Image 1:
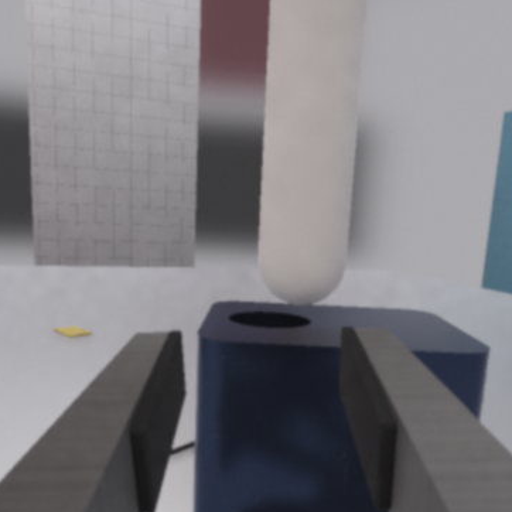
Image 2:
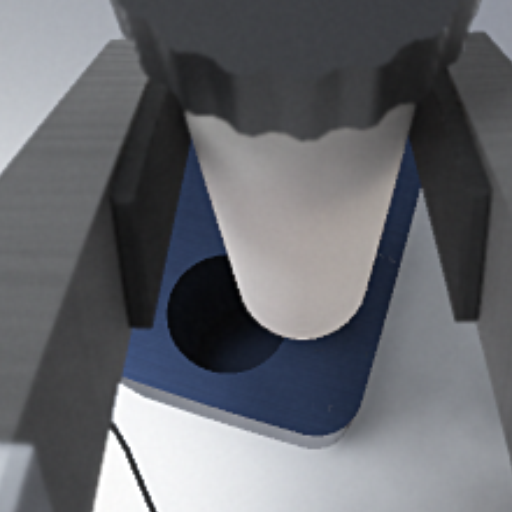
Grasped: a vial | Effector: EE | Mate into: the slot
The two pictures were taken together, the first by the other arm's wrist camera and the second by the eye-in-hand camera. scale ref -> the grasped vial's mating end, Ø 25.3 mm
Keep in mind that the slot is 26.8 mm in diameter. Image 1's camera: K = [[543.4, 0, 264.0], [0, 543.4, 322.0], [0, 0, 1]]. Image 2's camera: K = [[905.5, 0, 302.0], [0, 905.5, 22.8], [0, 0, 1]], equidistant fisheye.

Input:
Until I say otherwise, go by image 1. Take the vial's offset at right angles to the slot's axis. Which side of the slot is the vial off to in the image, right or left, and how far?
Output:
Right, 8.8 mm

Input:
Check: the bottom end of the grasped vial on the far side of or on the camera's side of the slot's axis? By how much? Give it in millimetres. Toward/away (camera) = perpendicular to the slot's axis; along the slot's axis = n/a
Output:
Camera's side, 14.2 mm

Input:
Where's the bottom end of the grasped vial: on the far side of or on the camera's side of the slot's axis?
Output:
Camera's side

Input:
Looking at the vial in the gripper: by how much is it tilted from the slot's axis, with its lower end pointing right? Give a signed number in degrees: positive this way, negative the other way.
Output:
0

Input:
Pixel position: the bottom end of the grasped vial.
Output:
(299, 304)

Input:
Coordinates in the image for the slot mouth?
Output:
(269, 319)

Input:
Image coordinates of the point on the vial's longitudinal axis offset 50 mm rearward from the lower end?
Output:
(310, 125)

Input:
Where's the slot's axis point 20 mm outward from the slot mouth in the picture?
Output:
(272, 257)

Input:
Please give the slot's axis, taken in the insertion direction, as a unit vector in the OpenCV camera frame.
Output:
[-0.05, 0.98, 0.20]

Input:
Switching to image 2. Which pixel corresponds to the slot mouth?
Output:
(227, 313)

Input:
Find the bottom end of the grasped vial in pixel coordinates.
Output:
(303, 289)

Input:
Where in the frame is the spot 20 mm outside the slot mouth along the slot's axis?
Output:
(219, 293)

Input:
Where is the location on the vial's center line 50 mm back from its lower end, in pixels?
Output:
(301, 219)

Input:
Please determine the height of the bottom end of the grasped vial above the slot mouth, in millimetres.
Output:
7.9 mm

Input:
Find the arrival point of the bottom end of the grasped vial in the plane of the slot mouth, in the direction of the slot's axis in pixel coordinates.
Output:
(303, 297)

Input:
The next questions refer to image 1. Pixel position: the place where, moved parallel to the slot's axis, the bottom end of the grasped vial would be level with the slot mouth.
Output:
(297, 330)

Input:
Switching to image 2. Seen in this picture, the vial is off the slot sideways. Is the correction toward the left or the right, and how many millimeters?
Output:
Toward the left, 16.3 mm

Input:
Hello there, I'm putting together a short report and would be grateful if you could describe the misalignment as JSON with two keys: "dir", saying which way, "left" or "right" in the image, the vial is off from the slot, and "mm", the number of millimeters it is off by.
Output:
{"dir": "right", "mm": 16.3}
